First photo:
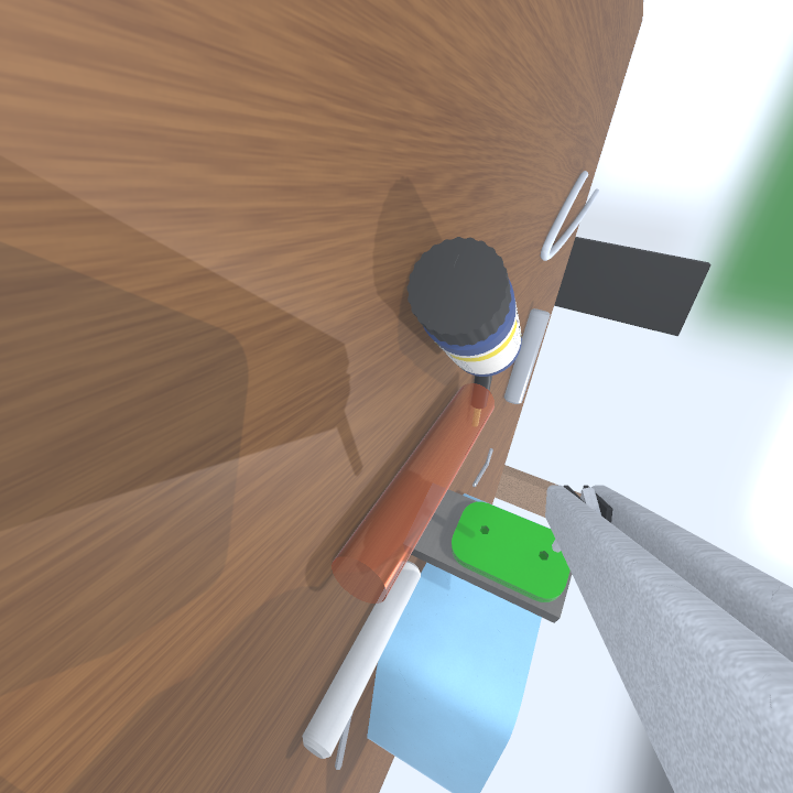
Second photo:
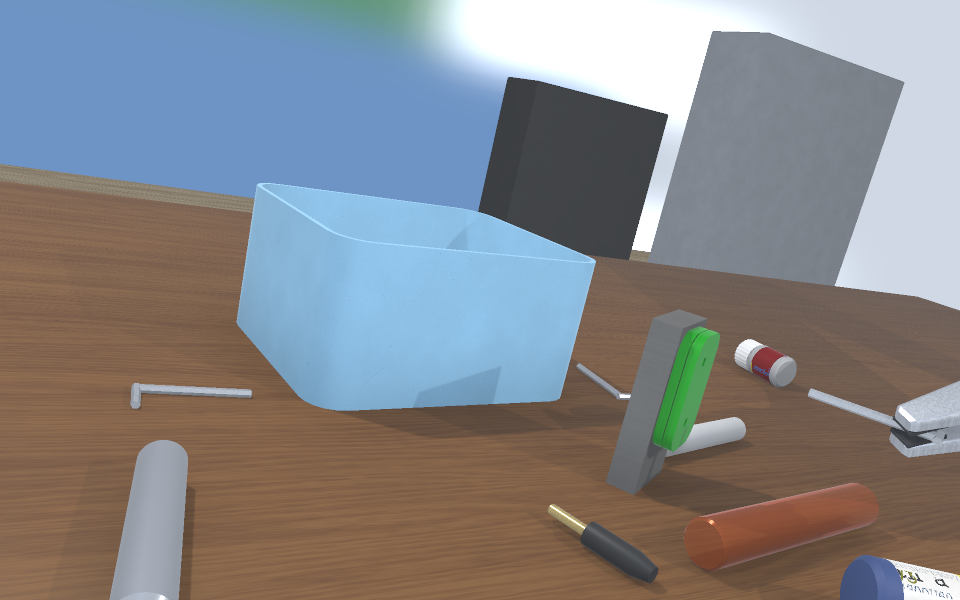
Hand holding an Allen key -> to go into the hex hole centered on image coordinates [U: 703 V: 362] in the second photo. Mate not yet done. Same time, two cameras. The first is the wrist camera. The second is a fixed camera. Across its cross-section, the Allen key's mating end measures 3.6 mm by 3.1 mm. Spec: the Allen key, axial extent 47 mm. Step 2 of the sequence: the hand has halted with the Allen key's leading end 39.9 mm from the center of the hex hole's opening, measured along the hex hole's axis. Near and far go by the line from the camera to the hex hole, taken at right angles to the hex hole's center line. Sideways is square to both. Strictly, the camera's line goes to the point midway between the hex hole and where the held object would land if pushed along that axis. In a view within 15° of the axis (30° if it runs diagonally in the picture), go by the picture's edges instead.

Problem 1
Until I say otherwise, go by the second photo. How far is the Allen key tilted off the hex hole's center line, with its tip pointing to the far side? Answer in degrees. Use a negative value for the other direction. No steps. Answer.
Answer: 0

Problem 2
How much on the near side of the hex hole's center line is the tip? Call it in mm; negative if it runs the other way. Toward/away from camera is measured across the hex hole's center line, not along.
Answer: -9.2

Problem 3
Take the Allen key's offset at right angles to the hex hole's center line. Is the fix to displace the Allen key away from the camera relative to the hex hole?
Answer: No

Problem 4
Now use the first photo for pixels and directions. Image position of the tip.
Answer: (556, 547)

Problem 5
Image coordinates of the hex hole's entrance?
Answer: (543, 555)

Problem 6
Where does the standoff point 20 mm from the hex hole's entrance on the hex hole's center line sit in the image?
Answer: (552, 540)

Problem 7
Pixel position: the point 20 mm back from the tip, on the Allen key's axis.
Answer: (568, 528)

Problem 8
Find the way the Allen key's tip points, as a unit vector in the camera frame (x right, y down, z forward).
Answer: [0.09, 0.58, 0.81]

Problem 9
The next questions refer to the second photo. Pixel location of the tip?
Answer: (809, 392)

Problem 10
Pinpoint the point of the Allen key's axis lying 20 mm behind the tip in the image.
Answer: (863, 411)

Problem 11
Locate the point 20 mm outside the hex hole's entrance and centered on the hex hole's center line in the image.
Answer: (752, 379)

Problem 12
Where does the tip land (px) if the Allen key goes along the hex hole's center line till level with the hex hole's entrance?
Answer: (710, 357)

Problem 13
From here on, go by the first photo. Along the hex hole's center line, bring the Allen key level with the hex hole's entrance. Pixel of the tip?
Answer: (538, 576)

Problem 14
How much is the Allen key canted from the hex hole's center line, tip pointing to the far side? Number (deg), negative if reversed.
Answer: 0
